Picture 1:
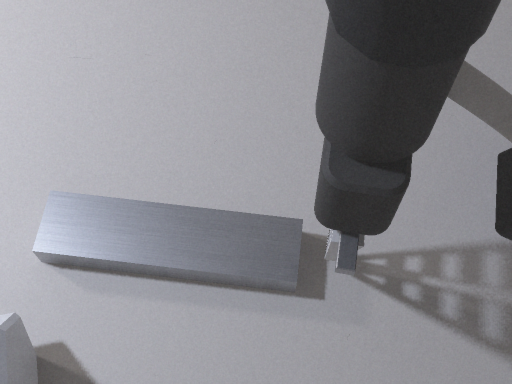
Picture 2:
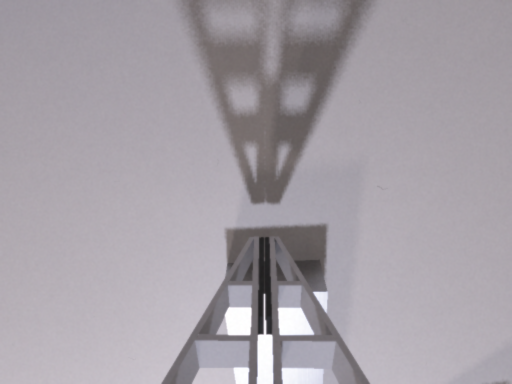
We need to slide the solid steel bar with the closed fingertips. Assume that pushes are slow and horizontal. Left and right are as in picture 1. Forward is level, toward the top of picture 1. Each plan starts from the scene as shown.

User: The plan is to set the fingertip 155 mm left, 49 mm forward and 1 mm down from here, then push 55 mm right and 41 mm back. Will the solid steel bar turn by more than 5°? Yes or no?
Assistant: Yes

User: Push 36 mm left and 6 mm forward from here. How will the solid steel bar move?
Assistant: It slides along with almost no turn.

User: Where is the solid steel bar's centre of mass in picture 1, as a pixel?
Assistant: [171, 240]

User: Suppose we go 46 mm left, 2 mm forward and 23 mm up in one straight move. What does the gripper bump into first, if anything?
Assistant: Nothing

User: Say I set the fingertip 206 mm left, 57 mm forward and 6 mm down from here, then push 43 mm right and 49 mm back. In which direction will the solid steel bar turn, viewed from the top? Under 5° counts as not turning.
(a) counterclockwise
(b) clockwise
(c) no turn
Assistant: a

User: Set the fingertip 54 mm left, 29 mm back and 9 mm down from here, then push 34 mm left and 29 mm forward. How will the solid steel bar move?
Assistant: It slides, and turns counterclockwise by about 15° (seen from above).

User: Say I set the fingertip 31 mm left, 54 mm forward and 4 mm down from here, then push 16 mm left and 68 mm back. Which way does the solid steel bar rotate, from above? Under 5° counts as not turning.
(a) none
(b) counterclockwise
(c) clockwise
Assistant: c

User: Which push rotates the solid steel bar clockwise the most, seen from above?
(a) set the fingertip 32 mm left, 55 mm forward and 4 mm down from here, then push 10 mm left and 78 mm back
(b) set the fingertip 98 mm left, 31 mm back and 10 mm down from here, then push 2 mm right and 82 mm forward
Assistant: (a)

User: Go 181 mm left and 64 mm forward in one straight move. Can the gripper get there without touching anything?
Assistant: No.

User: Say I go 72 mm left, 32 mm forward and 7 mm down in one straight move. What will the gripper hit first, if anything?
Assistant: The solid steel bar
